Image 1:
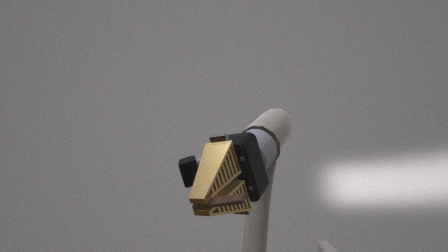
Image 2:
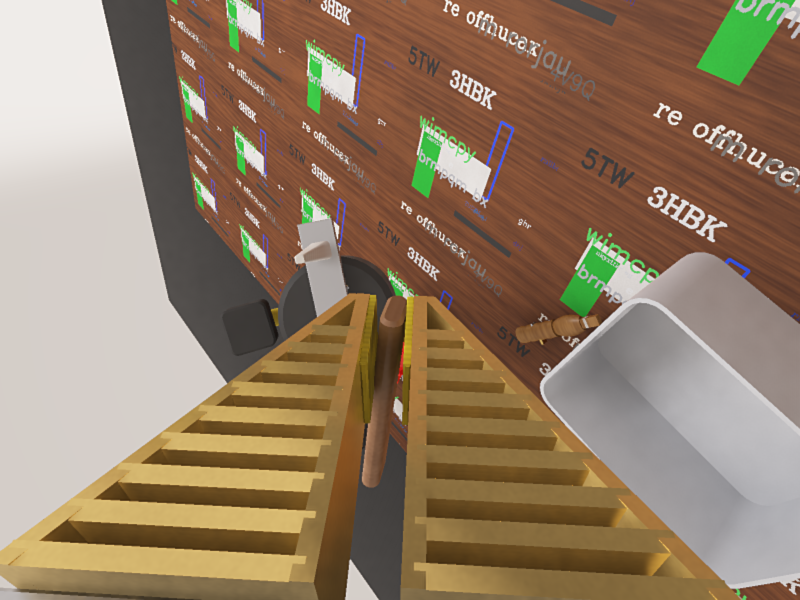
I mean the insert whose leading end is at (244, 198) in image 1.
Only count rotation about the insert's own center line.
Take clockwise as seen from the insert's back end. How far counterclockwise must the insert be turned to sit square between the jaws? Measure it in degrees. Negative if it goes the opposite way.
9
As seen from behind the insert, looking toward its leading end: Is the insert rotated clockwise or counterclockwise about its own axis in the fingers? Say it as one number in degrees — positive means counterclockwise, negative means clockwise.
-9
